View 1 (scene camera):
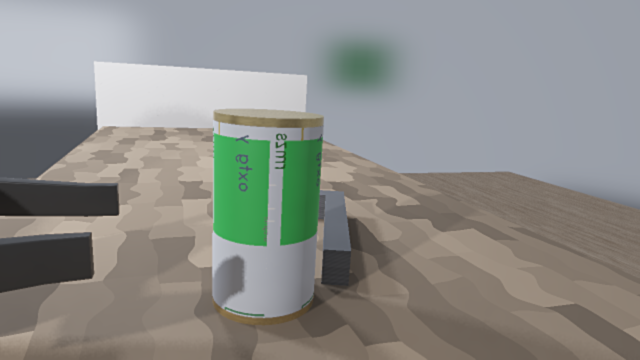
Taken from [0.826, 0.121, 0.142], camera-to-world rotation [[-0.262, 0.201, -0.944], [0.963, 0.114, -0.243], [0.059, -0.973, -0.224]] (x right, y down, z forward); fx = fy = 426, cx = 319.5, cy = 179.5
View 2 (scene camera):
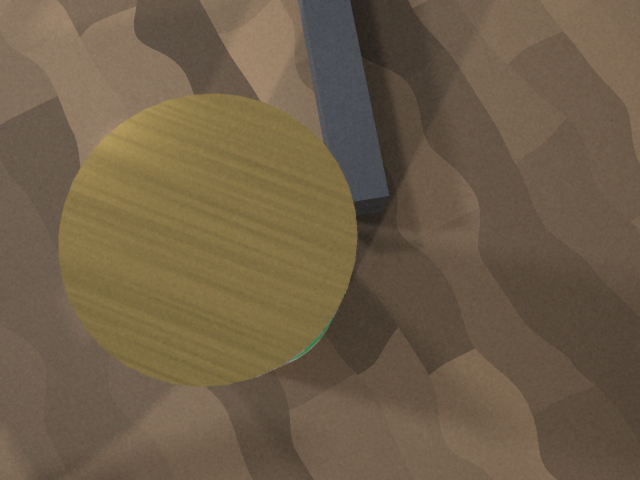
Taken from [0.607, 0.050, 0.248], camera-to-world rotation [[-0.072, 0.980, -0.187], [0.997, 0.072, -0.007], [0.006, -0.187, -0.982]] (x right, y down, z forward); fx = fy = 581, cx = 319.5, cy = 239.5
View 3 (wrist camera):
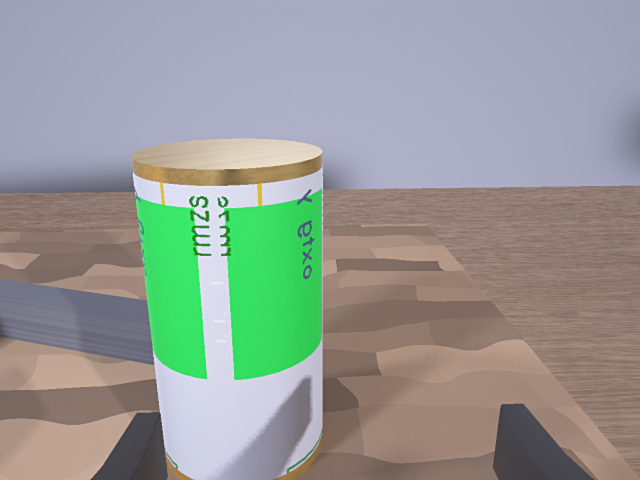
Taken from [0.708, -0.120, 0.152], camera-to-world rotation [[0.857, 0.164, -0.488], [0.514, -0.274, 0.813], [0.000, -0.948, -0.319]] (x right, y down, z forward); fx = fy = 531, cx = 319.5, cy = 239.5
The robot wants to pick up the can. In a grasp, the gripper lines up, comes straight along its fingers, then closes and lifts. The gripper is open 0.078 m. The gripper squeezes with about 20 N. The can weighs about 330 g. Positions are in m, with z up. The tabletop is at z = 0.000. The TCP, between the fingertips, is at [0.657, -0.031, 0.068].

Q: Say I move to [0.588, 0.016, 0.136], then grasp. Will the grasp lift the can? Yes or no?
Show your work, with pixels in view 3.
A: Open fingertips: [101, 113] and [340, 112]
Their height above the table: 0.136 m
Way in: clear.
Between the pads: nothing. They close 0.005 m to the side of it.
Answer: No

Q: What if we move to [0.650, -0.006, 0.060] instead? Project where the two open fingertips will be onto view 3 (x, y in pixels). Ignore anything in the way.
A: [214, 410] and [489, 403]

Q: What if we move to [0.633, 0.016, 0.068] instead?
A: [219, 334] and [457, 330]

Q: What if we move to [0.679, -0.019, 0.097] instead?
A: [269, 336] and [629, 330]

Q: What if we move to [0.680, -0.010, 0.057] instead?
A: [296, 462] and [602, 454]

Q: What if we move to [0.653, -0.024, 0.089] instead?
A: [163, 347] and [494, 341]

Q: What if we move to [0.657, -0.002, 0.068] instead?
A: [243, 384] and [521, 378]

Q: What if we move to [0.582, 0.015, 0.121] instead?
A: [93, 158] and [322, 156]
